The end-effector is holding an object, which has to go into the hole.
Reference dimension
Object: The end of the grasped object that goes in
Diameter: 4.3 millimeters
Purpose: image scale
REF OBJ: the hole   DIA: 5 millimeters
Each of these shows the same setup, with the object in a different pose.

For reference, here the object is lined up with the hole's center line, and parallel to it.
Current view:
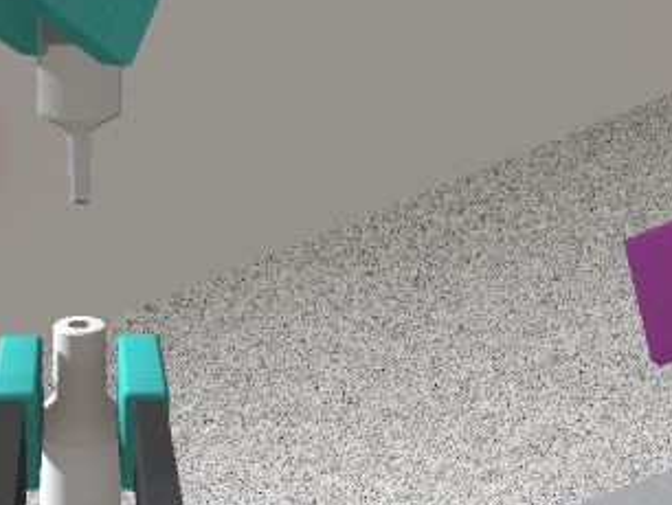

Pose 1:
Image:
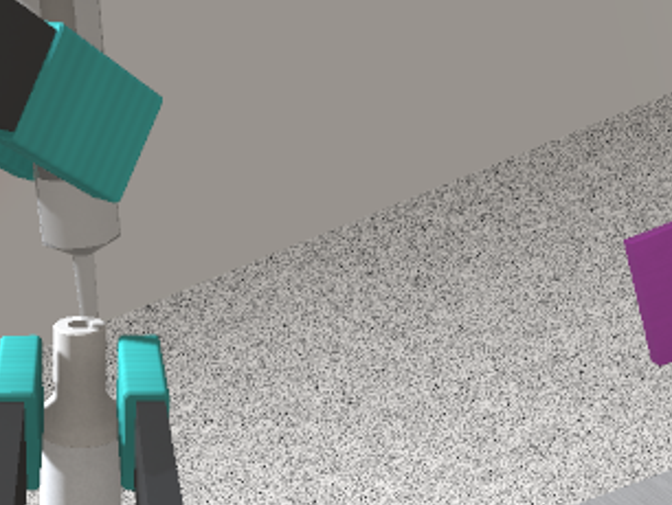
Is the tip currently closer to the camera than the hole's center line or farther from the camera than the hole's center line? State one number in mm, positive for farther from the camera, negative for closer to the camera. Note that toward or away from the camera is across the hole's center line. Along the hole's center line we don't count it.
-0.6
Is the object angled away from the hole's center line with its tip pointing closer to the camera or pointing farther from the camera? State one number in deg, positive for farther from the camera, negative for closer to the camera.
-1
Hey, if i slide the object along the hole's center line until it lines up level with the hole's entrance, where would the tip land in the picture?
x=89, y=325

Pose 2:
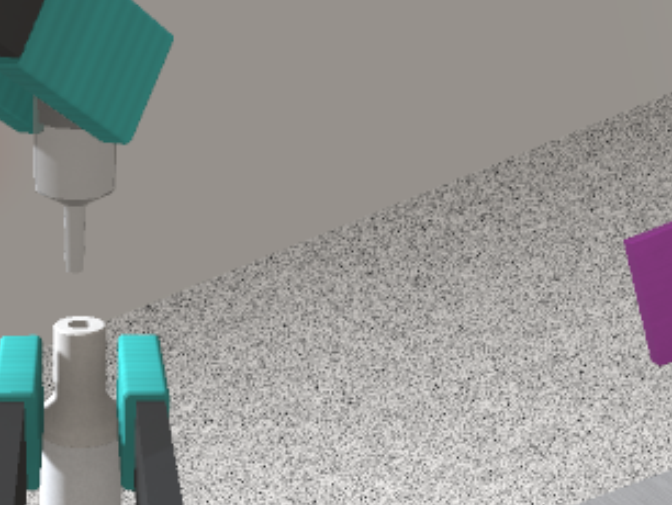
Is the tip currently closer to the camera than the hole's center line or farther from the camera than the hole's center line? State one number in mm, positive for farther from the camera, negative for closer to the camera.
0.3
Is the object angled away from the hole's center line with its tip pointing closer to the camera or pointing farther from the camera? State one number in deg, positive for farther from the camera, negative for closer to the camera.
4
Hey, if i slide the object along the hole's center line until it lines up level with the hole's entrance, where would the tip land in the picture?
x=74, y=323

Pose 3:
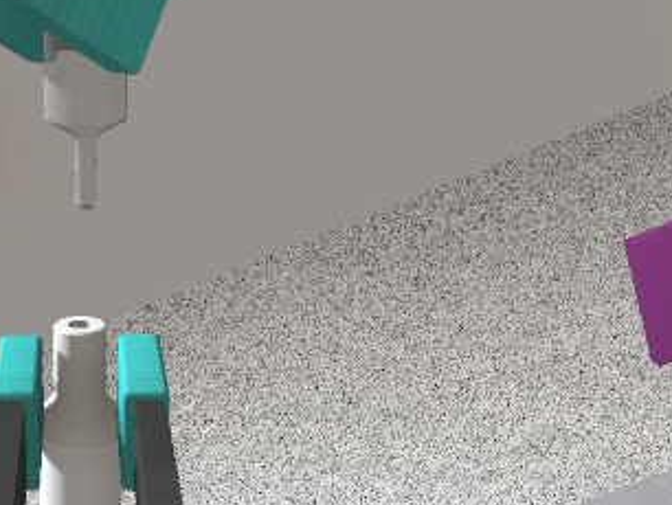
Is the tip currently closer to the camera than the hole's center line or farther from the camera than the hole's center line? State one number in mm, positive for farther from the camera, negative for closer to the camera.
0.8
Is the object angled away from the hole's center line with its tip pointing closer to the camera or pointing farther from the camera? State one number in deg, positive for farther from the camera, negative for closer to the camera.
-1
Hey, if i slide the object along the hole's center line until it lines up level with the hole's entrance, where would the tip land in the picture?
x=85, y=322

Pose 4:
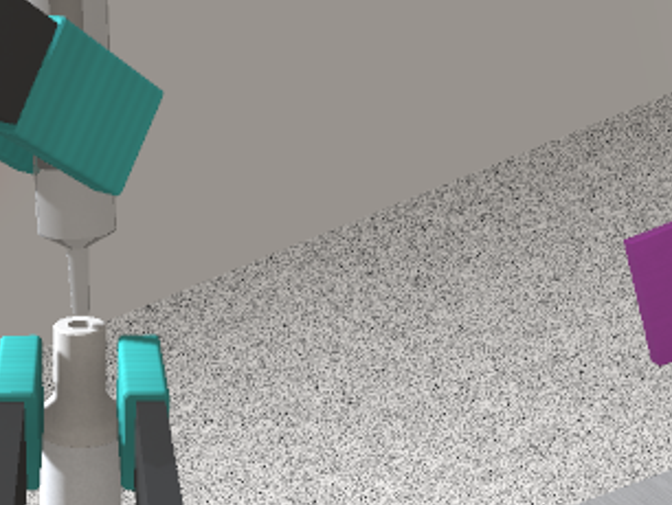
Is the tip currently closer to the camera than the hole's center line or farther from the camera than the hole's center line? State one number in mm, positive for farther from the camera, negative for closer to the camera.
-0.2
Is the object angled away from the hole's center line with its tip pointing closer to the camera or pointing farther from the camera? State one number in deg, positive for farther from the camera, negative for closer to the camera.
-4
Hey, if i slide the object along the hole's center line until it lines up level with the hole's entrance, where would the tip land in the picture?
x=81, y=324
